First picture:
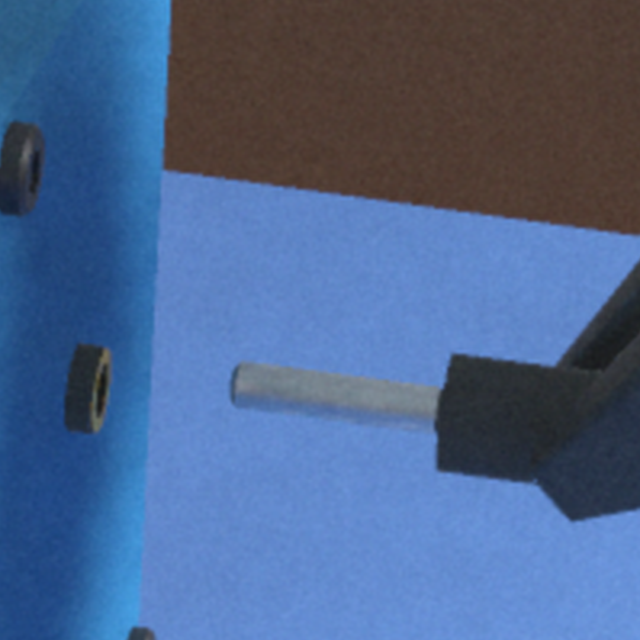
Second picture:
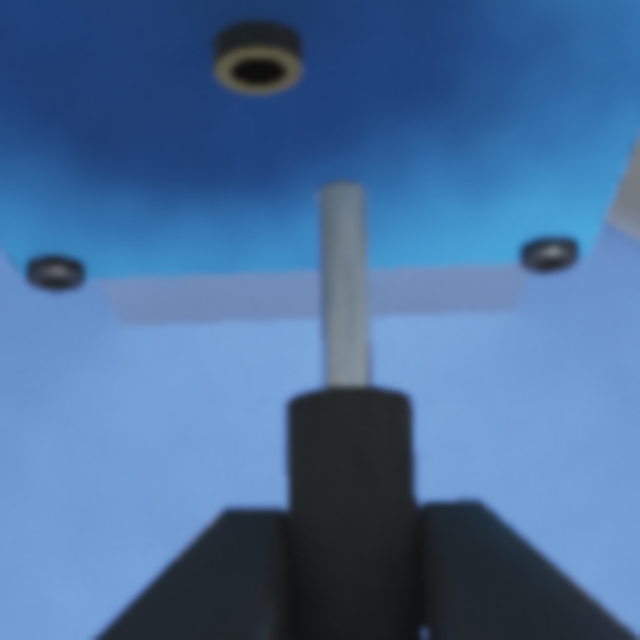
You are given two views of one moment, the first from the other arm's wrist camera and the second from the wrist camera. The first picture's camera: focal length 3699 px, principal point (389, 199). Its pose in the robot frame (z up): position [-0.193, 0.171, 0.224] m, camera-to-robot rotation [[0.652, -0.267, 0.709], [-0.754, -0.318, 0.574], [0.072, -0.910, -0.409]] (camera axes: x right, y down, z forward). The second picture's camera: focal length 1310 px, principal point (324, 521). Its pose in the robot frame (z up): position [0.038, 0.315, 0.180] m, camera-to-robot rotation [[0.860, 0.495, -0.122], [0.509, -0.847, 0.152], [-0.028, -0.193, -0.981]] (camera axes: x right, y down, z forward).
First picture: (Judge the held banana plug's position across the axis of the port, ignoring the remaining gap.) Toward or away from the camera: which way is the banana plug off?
Away from the camera
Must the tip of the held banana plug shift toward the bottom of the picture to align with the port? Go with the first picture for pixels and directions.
Yes
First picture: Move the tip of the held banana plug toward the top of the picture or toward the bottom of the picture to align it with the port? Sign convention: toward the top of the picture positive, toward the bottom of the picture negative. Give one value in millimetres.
-2
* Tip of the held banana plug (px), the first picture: (232, 383)
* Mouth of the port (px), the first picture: (101, 390)
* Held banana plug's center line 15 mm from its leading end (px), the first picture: (409, 407)
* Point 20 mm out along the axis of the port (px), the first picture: (340, 423)
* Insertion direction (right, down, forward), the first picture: [-0.99, -0.13, 0.11]
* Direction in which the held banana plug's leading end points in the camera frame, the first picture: [-0.99, -0.13, 0.11]
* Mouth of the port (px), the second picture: (258, 71)
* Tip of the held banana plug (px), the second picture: (341, 187)
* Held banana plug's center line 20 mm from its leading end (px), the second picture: (349, 428)
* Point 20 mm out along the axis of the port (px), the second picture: (263, 306)
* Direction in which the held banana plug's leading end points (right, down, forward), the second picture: [-0.03, -0.98, 0.19]
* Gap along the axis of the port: 10 mm
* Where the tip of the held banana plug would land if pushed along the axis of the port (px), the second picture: (337, 75)
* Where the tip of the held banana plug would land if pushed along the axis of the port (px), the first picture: (117, 368)
